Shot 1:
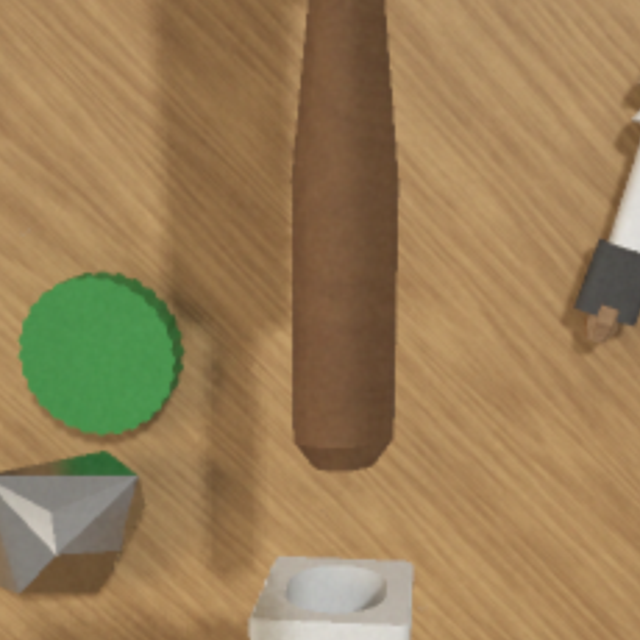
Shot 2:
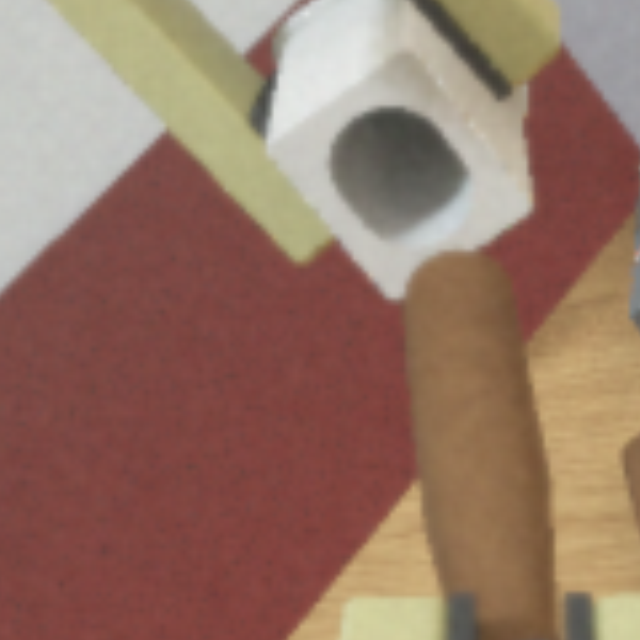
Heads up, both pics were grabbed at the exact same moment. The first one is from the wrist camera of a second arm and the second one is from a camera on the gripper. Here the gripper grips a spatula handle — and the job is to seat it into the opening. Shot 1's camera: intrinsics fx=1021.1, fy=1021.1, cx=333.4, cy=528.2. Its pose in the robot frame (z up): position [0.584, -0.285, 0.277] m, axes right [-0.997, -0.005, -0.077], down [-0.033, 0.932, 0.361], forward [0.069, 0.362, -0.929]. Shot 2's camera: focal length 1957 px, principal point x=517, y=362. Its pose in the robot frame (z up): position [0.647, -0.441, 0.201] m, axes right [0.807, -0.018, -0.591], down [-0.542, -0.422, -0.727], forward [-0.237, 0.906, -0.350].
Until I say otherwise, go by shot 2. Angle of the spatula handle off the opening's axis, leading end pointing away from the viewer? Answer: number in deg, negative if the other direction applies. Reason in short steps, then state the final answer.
Leading end at x=456, y=297
50 mm back along its center line: x=495, y=560
If it were straight, that would be at x=468, y=538
The difference has a component of 23.2 px away from the viewer
At about 9.37 px/mm, that's 23.2 / 9.37 = 2.5 mm
Its tail end leans asin(2.5 / 50) = 3° that way, so its leading end points toward the viewer
Answer: -3
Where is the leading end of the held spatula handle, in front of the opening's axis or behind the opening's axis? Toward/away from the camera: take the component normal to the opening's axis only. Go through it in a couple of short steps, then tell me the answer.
Shot 2: leading end at x=456, y=297, opening at x=401, y=178
Shot 1: leading end at x=343, y=465, opening at x=336, y=588
Let g be the gap along the axis, d the offset away from shot 2's camera, and s the offset to the right in shot 2
s ≈ 6.0 mm
In shot 2 it looks 13.3 mm out along the axis: 0.38 g + 0.93 d - 0.03 s = 13.3
In shot 1 it looks 18.1 mm out along the axis: 0.93 g + 0.28 d + 0.24 s = 18.1
Solving: g = 15.5 mm, d = 8.2 mm
Answer: Behind
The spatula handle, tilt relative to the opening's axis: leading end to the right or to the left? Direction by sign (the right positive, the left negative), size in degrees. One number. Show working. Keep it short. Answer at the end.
Leading end at x=456, y=297
50 mm back along its center line: x=495, y=560
If it were straight, that would be at x=468, y=538
The difference has a component of 27.4 px to the right
At about 11.11 px/mm, that's 27.4 / 11.11 = 2.5 mm
Its tail end leans asin(2.5 / 50) = 3° that way, so its leading end points to the left
Answer: -3
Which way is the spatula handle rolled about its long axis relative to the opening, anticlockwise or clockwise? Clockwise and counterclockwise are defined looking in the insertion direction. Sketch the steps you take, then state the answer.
Across its leading end, its midline runs from x=423, y=299 to x=488, y=296
Matched to the opening, that would run from x=429, y=315 to x=482, y=280
So it's rolled about 35° clockwise
Answer: Clockwise
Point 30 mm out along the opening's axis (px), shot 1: x=339, y=380
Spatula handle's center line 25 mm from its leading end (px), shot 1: x=344, y=293
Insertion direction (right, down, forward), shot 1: [-0.01, 0.95, 0.31]
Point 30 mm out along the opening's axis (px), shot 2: x=400, y=287
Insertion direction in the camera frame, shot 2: [-0.05, -0.46, 0.89]
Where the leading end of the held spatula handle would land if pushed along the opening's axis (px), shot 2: x=453, y=242
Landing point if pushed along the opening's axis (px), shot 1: x=342, y=563
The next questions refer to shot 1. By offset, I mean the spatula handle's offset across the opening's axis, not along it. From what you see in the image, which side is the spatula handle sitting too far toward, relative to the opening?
The right
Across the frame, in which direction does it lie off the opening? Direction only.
right
